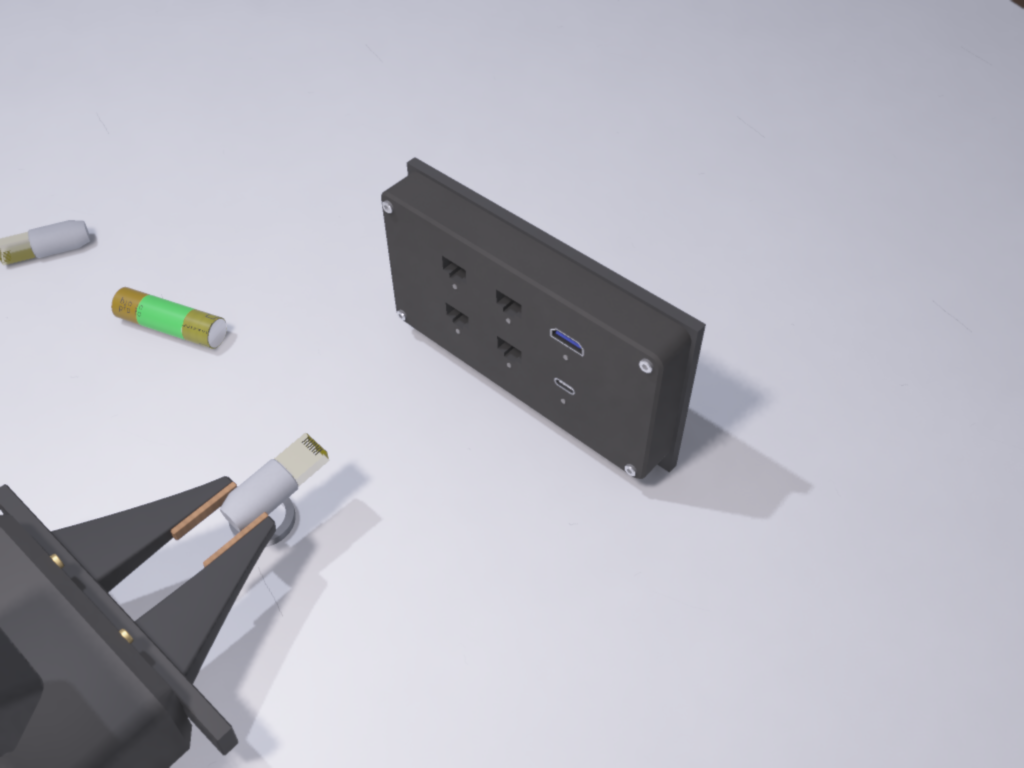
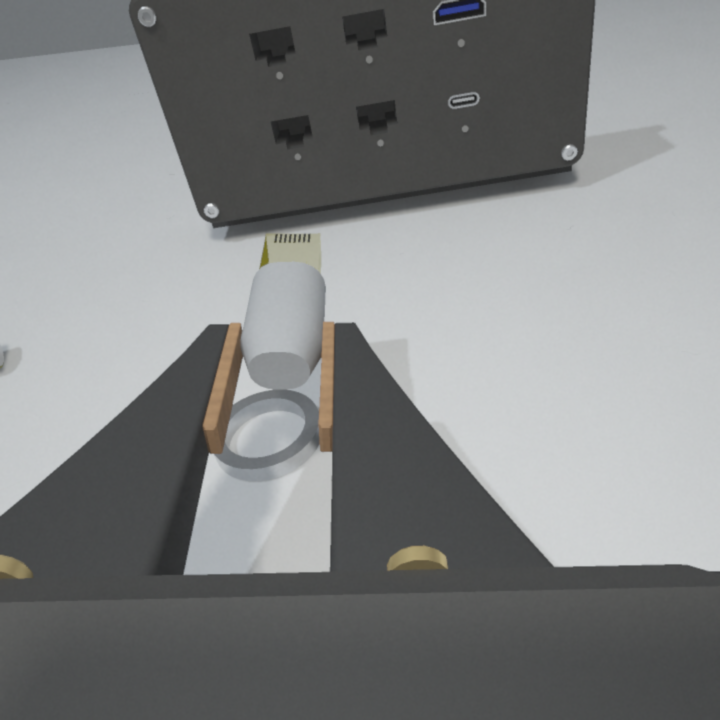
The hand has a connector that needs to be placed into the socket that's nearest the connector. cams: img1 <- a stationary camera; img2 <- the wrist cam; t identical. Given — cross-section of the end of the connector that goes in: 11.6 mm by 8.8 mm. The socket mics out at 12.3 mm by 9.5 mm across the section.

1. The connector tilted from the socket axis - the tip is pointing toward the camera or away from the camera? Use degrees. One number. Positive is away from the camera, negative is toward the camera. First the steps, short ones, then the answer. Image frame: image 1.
If it were straight, the connector would be seen about 72° from end-on
It's seen about 76° from end-on
Its back end leans 76 - 72 = 4° away from the camera, so its tip points toward the camera
Answer: -4

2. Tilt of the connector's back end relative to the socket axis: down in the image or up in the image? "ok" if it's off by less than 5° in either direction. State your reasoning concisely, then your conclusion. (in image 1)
Tip at (317, 446)
30 mm back along its center line: (252, 501)
If it were straight, that would be at (251, 499)
The difference has a component of 2.2 px down in the image
At about 2.91 px/mm, that's 2.2 / 2.91 = 0.8 mm
Its back end leans asin(0.8 / 30) = 2° that way, so its tip points up in the image
Answer: ok

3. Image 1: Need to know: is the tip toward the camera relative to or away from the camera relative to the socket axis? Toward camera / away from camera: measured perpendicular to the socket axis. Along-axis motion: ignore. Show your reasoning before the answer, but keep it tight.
Image 1: tip at (317, 446), socket at (457, 316)
Image 2: tip at (294, 246), socket at (291, 129)
Let g be the gap along the axis, d the offset away from image 1's camera, and s the offset downward in image 1
s ≈ 5.7 mm
In image 1 it looks 68.0 mm out along the axis: 0.88 g + 0.48 d = 68.0
In image 2 it looks 22.9 mm out along the axis: 0.3 g + 0.94 d + 0.15 s = 22.9
Solving: g = 78.1 mm, d = -1.5 mm
Answer: Toward

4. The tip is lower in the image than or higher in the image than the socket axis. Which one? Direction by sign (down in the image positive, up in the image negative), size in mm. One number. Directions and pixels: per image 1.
5.7

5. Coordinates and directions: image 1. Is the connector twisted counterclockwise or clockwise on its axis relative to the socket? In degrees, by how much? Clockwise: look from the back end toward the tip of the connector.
Clockwise, 9°

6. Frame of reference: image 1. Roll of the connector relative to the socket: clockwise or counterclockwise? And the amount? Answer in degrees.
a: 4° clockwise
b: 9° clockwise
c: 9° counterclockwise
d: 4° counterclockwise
b
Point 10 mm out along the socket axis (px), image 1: (439, 329)
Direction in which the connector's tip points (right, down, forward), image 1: [0.67, -0.61, 0.42]
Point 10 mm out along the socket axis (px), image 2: (289, 139)
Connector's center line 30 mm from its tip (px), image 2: (283, 333)
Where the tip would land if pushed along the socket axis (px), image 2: (309, 134)
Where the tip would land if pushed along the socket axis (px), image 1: (467, 326)

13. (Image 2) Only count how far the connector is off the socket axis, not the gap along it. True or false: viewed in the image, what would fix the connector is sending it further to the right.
False
